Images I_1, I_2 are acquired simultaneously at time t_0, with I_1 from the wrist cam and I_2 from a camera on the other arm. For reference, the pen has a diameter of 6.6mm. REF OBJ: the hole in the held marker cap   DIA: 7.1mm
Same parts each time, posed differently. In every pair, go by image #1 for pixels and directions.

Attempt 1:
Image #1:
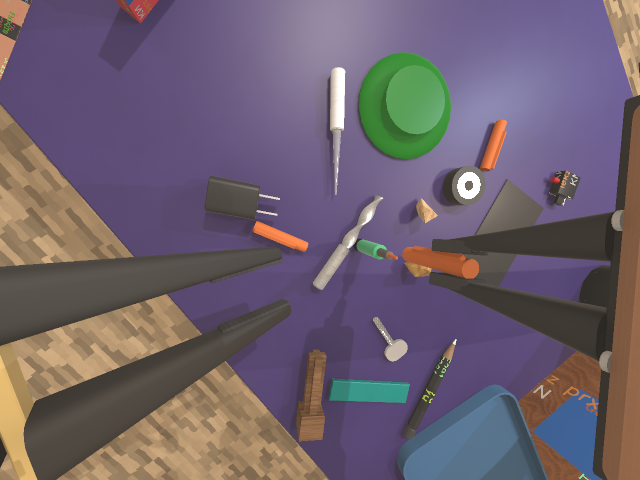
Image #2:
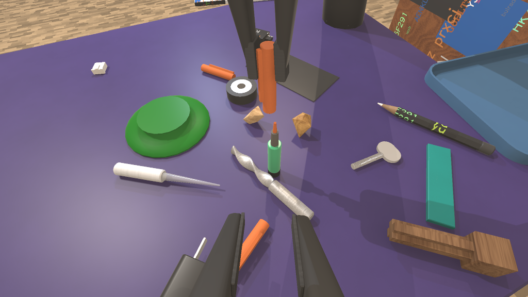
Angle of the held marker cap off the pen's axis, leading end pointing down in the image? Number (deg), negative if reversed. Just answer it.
1.8
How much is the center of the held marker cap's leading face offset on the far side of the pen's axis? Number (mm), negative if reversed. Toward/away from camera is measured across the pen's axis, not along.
0.7
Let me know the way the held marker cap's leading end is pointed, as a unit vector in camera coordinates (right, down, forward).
[-0.24, -0.10, 0.97]
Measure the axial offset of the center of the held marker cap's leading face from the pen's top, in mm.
10.5 mm

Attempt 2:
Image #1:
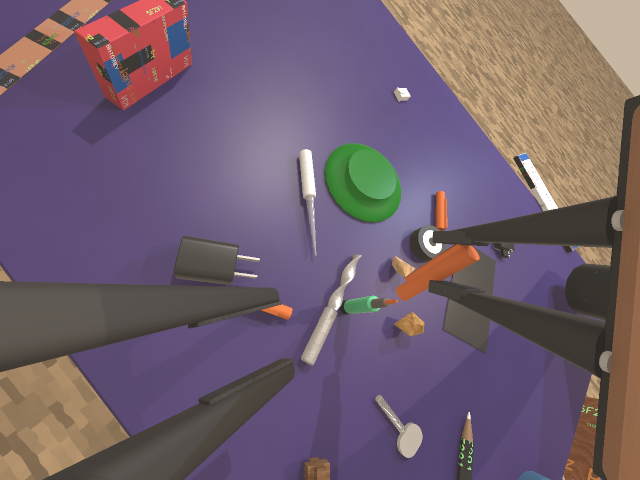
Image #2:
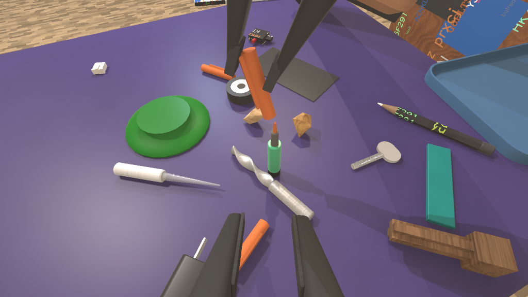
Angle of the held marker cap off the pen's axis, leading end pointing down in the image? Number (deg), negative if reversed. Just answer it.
17.4
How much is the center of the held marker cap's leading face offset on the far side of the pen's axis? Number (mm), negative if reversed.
-0.6
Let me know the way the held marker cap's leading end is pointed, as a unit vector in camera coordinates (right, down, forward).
[-0.46, 0.56, 0.69]
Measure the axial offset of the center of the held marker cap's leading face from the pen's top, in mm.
6.9 mm

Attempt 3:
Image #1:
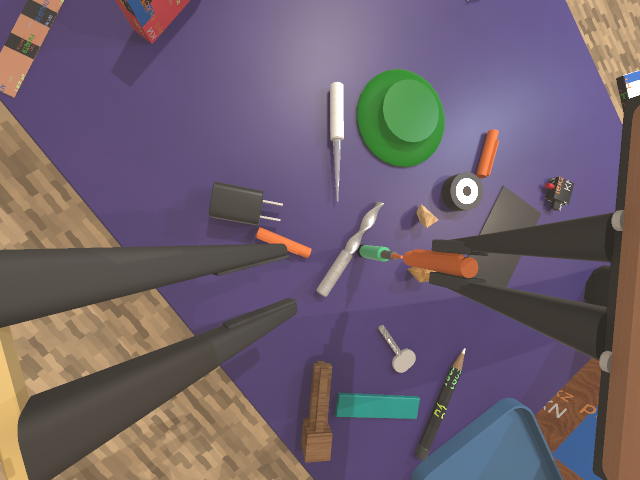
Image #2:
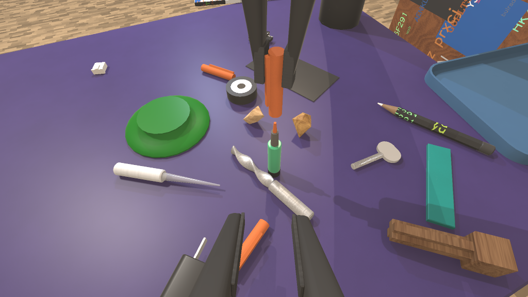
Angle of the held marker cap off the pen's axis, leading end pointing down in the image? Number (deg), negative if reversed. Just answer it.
0.0
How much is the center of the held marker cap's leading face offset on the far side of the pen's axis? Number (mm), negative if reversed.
0.0
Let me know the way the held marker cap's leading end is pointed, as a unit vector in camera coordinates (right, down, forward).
[-0.20, -0.02, 0.98]
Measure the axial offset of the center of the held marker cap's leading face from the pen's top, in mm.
9.7 mm
